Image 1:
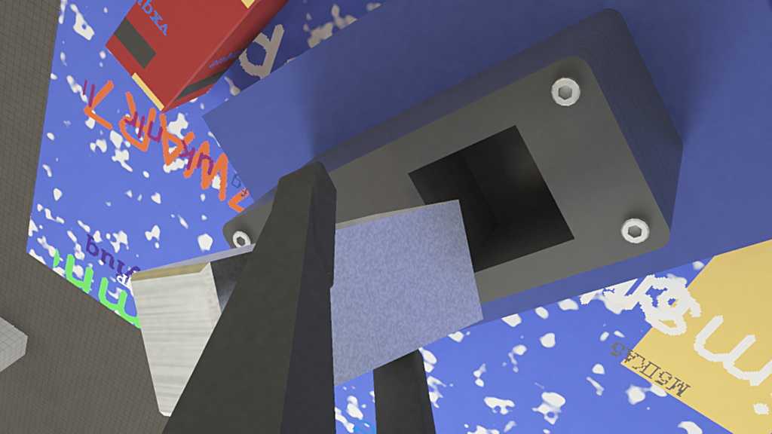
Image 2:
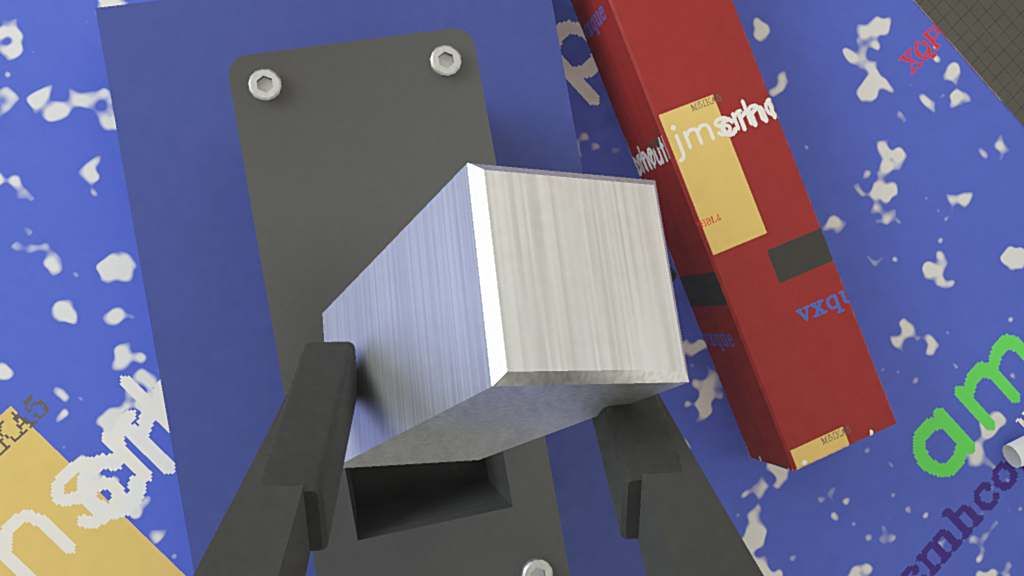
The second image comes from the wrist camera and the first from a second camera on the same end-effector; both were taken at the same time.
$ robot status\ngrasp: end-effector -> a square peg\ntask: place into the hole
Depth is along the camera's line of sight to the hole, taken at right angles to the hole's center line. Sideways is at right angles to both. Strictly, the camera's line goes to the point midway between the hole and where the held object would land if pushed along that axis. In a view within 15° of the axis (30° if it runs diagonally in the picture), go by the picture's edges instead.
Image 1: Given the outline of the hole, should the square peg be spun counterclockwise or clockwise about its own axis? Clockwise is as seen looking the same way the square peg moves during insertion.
counterclockwise

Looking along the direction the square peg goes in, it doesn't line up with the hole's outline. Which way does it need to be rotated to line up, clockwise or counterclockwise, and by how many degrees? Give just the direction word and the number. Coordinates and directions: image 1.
counterclockwise 8

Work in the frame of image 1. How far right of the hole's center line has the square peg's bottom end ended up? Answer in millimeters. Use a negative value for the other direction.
-3.1

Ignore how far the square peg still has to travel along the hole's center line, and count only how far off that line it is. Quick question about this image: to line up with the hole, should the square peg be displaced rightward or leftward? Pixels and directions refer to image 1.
It should be displaced rightward.

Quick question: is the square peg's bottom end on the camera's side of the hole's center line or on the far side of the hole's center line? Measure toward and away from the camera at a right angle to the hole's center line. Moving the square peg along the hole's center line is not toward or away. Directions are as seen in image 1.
far side

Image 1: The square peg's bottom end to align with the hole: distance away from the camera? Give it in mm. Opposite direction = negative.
-10.7

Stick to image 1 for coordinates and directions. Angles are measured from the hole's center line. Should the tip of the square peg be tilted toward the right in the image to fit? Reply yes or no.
no
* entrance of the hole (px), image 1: (488, 205)
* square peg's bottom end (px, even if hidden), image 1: (429, 262)
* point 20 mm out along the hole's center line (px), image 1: (458, 249)
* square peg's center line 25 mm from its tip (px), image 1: (336, 294)
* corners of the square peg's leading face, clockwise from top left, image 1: (382, 218), (458, 205), (480, 311), (403, 314)
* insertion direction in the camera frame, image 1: [0.39, -0.42, 0.82]
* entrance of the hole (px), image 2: (422, 445)
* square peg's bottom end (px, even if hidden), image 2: (399, 389)
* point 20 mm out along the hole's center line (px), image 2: (433, 462)
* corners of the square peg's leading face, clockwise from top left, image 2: (328, 322), (455, 324), (468, 453), (337, 461)
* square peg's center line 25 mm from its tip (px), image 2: (465, 347)
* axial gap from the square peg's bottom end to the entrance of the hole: 13.5 mm
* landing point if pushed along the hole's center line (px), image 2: (394, 383)
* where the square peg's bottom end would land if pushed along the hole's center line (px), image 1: (451, 233)
